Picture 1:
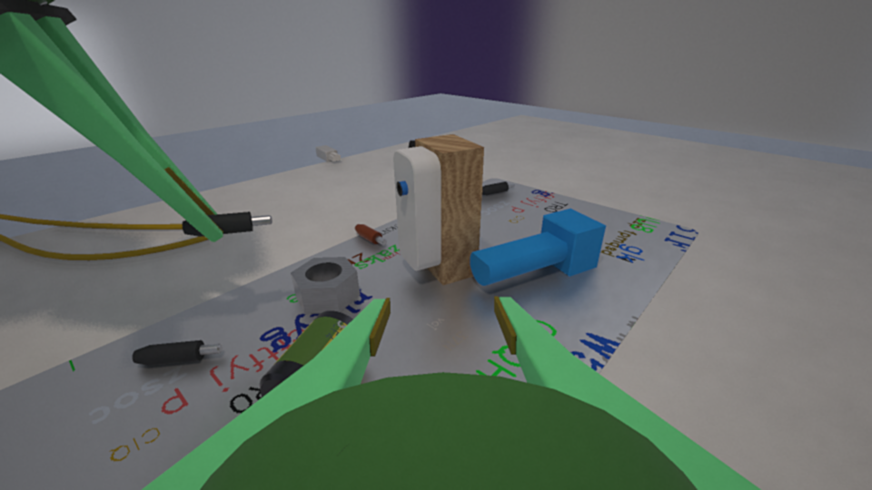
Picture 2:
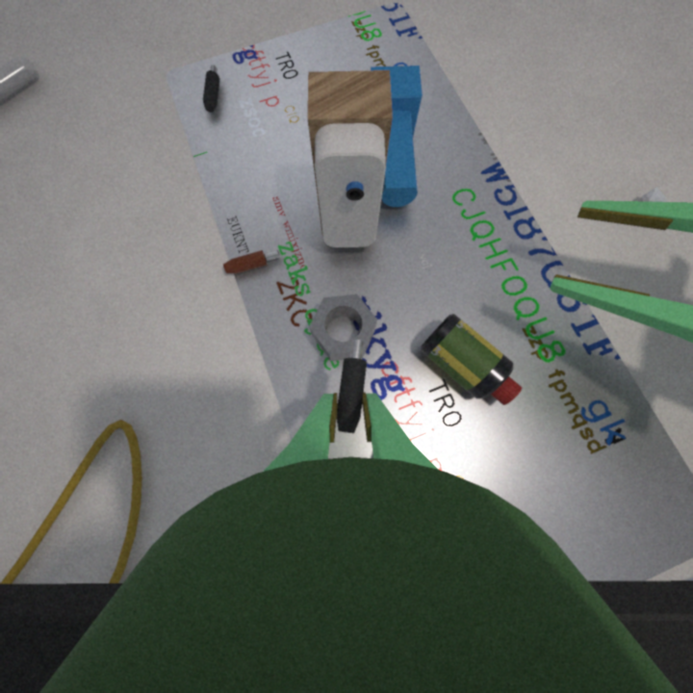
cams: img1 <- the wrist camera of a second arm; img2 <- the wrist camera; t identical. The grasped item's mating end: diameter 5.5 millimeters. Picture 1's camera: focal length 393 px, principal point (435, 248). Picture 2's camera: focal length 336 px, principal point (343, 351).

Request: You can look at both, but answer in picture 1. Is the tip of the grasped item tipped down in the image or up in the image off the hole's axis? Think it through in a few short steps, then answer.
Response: Tip at (271, 219)
30 mm back along its center line: (213, 225)
If it were straight, that would be at (214, 230)
The difference has a component of 5.4 px up in the image
At about 1.85 px/mm, that's 5.4 / 1.85 = 2.9 mm
Its rear end leans asin(2.9 / 30) = 6° that way, so its tip points down in the image
=> down
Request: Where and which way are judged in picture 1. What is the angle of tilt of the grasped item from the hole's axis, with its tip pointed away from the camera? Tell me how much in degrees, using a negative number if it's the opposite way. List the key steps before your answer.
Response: If it were straight, the grasped item would be seen about 88° from end-on
It's seen about 95° from end-on
Its rear end leans 95 - 88 = 7° away from the camera, so its tip points towards the camera
=> -7
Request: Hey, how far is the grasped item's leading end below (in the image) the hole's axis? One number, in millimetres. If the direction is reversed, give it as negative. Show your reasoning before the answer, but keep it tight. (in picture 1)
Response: Tip at (271, 219), hole at (399, 188)
Gap along the axis ≈ 79.3 mm
Pushed straight in, it lands at (399, 195)
Its miss has a component of 6.5 px down in the image
Scale that way ≈ 1.55 px/mm
Offset = 6.5 / 1.55 = 4.2 mm
=> 4.2
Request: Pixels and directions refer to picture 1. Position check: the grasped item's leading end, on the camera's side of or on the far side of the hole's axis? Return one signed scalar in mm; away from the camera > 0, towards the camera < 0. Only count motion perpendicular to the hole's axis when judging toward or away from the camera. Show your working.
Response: Picture 1: tip at (271, 219), hole at (399, 188)
Picture 2: tip at (357, 339), hole at (354, 194)
Let g be the gap along the axis, d the offset away from picture 1's camera, and s the offset downward in picture 1
s ≈ 4.2 mm
In picture 1 it looks 75.2 mm out along the axis: 0.94 g + 0.34 d = 75.2
In picture 2 it looks -0.1 mm across the axis (right is positive): -0.94 d + 0.34 s = -0.1
Solving: g = 79.4 mm, d = 1.6 mm
=> 1.6
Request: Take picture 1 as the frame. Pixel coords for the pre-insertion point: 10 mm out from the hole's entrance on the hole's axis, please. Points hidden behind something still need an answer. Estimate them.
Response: (384, 191)
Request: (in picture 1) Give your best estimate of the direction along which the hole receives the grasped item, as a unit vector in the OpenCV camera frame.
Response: [0.89, -0.23, 0.39]
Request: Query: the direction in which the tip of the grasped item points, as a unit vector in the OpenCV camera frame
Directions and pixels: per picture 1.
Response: [0.95, -0.12, 0.29]
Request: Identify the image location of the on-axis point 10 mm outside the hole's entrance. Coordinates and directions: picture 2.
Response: (355, 210)
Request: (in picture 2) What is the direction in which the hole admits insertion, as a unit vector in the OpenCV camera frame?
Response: [-0.01, -0.97, 0.24]
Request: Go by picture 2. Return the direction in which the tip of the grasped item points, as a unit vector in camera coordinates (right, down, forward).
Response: [0.13, -0.95, 0.29]
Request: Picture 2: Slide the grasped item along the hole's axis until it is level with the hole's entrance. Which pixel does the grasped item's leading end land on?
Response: (354, 200)
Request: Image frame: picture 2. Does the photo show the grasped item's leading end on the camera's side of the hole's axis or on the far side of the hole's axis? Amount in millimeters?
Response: far side, 4.5 mm
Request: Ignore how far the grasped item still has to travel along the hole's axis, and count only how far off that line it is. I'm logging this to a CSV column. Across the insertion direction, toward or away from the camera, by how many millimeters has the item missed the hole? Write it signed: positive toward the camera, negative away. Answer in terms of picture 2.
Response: -4.5
